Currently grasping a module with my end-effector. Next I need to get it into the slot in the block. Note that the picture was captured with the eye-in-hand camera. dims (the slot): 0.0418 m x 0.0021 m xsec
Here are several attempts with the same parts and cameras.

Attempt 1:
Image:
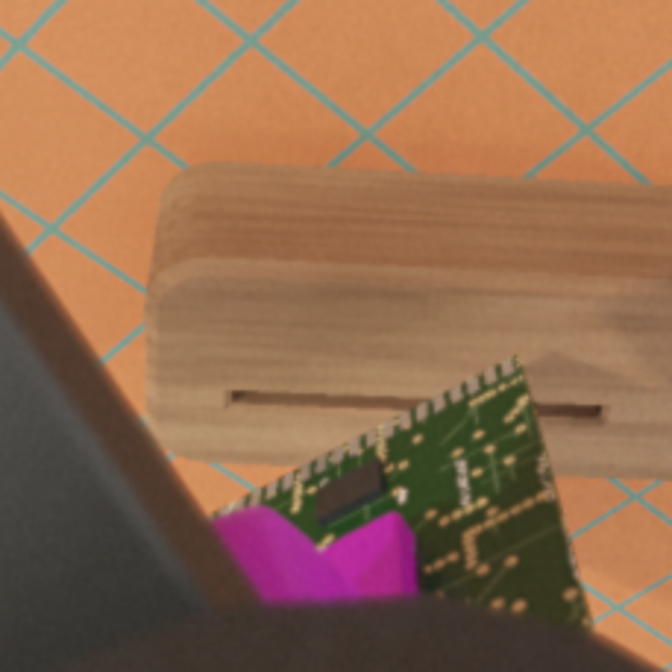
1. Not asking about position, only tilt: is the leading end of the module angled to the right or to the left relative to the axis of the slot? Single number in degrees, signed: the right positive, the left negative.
+1
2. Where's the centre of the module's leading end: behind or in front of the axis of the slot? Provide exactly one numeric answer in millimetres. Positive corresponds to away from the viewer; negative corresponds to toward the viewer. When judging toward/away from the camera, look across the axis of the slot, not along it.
-3
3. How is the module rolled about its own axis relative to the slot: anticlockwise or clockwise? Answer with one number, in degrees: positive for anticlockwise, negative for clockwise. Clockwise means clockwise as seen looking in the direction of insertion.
+34
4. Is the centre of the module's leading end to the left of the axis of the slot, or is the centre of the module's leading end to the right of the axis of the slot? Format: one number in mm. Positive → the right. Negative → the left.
-8
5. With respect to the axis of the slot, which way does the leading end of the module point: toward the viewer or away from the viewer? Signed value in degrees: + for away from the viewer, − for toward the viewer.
+21
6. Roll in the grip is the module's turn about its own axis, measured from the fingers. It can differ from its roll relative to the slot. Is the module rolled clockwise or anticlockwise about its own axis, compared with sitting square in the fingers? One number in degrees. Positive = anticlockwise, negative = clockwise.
-1
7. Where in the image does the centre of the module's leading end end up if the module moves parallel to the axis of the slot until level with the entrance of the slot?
(346, 391)

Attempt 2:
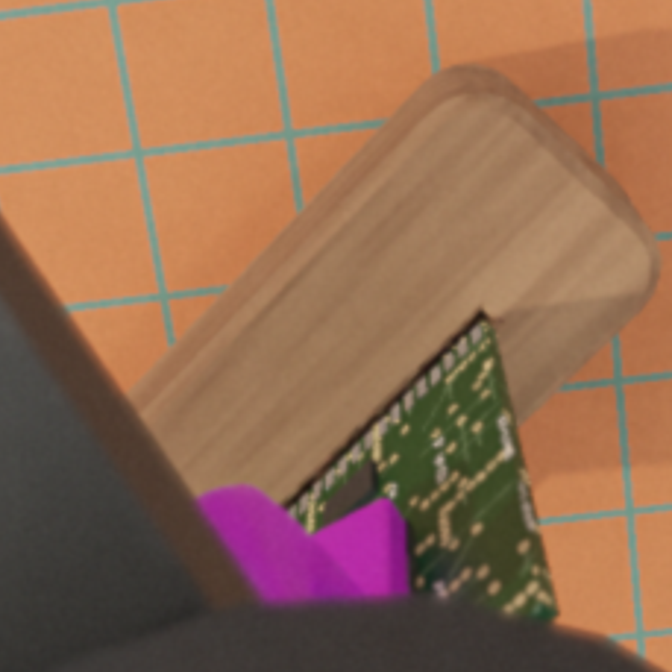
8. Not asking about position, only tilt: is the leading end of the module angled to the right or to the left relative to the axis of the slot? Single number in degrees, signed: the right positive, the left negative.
0
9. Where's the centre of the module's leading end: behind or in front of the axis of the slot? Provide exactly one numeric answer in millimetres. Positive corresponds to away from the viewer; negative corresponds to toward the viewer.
0
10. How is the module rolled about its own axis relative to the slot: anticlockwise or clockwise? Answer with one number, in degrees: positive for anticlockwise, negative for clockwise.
0
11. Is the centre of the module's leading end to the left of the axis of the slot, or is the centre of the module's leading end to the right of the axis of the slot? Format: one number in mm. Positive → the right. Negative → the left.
0
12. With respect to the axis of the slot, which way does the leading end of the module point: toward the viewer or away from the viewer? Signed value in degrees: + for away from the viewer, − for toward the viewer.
0
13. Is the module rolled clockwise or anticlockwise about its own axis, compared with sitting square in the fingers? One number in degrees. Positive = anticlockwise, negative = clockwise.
+17
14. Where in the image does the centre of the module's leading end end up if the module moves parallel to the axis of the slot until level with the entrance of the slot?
(353, 451)

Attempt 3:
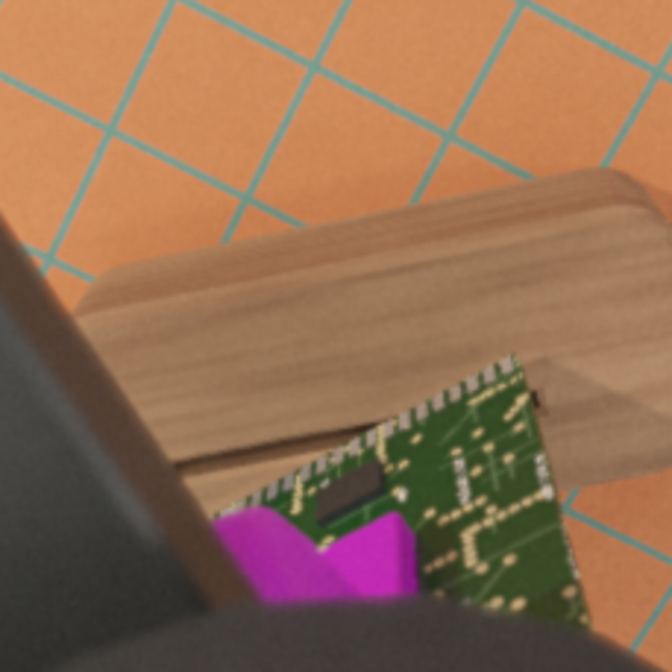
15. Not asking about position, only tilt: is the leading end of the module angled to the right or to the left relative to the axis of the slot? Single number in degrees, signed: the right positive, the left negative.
-1
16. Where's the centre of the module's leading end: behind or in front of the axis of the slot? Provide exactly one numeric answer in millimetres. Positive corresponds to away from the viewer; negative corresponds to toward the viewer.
0
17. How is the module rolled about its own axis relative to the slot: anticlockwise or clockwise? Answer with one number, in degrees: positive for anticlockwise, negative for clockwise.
+18
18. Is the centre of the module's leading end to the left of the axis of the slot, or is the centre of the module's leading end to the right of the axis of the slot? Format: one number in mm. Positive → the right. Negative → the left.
0
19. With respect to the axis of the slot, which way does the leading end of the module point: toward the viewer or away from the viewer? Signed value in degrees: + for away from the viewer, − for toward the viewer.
-1
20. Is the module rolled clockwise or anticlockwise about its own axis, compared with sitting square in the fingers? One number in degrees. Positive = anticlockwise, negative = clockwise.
0
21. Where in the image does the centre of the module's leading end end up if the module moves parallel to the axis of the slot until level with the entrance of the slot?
(348, 439)

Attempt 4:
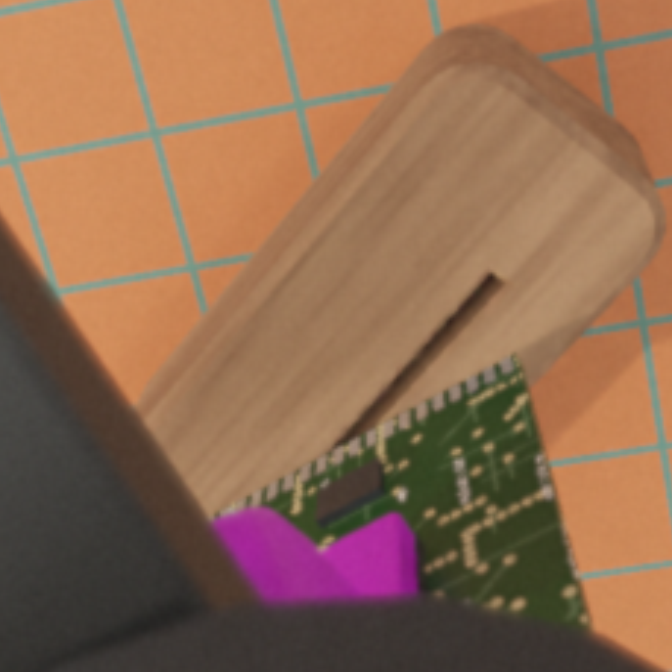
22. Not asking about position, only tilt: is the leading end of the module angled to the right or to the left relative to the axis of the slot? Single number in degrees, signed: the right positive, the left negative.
-2
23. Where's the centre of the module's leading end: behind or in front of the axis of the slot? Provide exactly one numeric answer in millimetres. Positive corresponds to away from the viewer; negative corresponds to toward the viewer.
0
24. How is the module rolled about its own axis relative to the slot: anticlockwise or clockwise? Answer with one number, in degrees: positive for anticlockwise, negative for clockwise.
-22
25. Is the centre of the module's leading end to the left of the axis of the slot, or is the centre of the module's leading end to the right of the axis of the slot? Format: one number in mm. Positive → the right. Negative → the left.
-3
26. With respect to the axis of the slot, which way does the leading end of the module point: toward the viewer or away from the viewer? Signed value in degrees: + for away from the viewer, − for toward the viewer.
+5
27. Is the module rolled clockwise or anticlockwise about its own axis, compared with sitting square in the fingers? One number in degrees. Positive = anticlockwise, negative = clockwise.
0
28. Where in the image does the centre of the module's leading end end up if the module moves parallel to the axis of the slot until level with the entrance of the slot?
(352, 414)

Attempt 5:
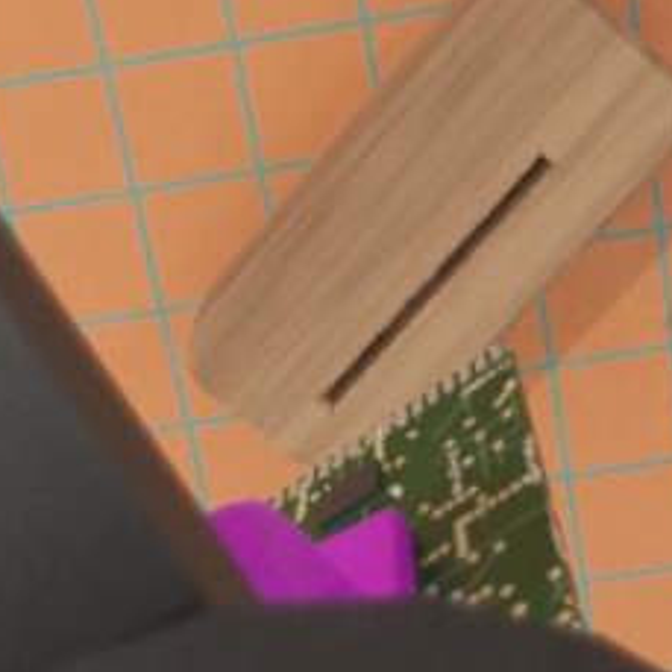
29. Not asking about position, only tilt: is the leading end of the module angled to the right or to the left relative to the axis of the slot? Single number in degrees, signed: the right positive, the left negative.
0
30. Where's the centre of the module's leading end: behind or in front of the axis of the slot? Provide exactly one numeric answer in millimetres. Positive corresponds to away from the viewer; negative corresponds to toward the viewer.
+8
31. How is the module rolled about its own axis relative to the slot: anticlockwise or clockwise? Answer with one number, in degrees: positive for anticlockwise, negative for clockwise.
-13
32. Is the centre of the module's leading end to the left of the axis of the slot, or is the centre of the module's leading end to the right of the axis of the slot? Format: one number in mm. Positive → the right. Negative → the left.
-11
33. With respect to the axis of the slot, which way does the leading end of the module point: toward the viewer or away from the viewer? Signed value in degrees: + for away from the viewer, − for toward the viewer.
0
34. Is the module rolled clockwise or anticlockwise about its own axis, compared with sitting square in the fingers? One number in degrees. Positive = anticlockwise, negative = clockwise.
+6
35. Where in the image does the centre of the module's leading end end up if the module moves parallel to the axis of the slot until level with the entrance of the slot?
(352, 349)

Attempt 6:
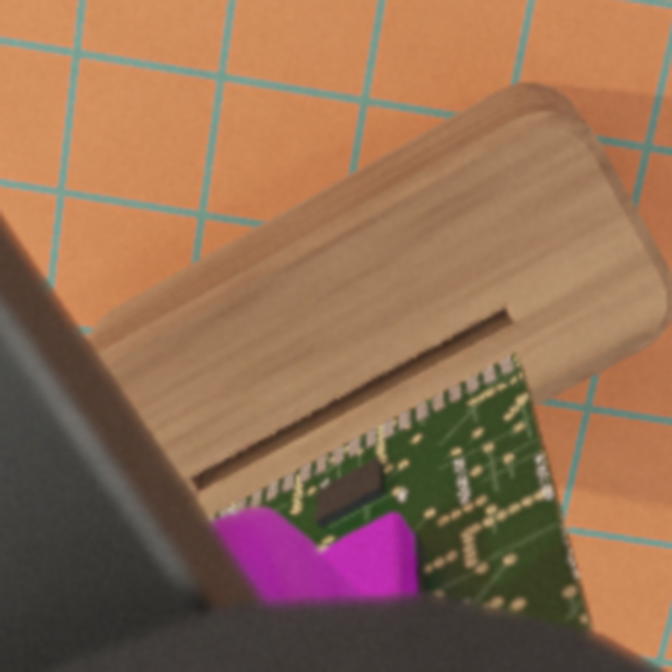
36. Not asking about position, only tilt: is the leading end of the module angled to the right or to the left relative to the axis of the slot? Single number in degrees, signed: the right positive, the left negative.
0
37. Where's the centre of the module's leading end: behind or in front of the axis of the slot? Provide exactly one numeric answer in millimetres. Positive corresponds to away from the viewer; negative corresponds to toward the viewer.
0
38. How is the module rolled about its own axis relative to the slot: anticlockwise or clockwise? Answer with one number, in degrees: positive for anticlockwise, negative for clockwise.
0
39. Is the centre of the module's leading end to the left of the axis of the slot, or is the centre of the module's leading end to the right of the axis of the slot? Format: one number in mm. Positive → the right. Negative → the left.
0
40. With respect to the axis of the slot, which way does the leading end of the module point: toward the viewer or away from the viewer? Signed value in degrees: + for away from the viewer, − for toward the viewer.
0
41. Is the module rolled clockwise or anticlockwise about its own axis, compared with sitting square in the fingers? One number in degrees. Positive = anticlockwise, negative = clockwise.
0
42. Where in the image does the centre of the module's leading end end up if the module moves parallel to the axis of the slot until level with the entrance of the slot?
(349, 404)

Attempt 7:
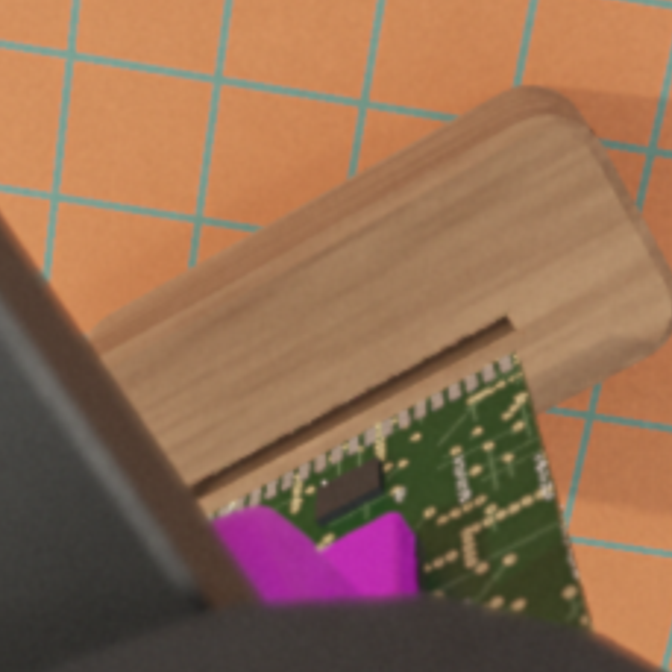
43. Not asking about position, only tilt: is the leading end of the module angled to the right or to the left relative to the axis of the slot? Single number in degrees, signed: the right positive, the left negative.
0
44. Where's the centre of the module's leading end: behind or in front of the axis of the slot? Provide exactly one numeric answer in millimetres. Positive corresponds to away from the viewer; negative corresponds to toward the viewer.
0
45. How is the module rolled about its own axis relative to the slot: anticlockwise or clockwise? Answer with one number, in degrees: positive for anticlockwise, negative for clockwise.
0
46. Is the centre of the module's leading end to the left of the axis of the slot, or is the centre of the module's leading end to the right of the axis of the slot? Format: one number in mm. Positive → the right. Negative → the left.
0
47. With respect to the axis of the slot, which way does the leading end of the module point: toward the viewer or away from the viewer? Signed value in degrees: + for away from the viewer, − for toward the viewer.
0
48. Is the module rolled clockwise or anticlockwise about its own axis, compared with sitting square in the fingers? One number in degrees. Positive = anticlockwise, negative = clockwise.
0
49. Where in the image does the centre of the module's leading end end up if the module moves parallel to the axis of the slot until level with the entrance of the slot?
(347, 413)
